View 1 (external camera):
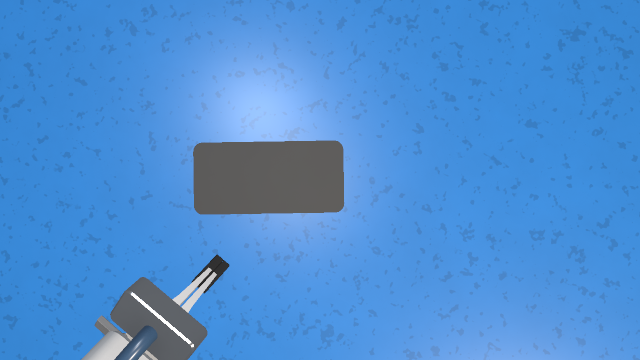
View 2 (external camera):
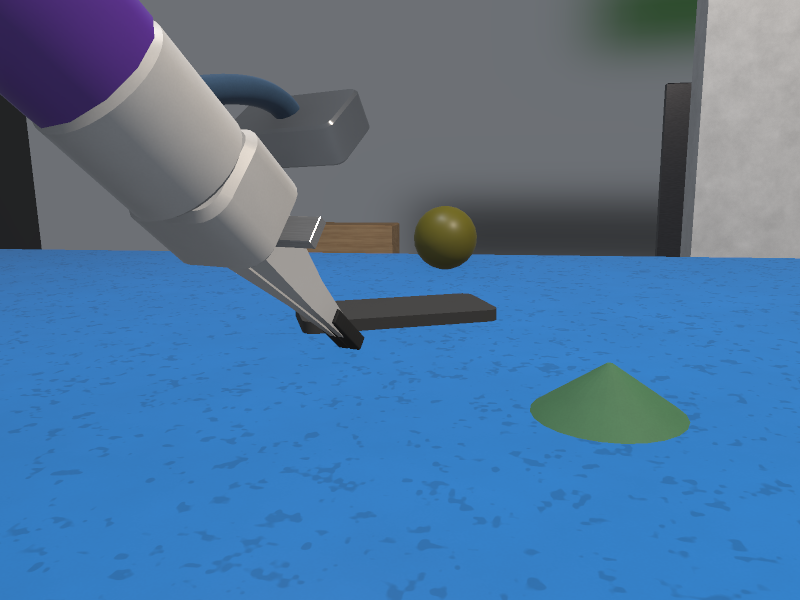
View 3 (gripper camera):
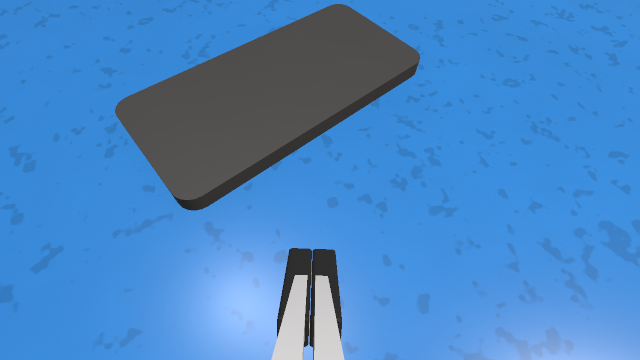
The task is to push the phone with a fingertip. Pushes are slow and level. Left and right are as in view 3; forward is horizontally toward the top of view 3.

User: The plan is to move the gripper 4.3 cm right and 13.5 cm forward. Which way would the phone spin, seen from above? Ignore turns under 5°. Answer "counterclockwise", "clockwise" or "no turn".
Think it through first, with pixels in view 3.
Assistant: The push goes from (312, 259) to (387, 36).
In view 3, it goes mostly up.
The center of mass is at (281, 85).
The push's line passes right of the center of mass.
Pushing up, right of the center of mass, turns it counterclockwise.
Answer: counterclockwise
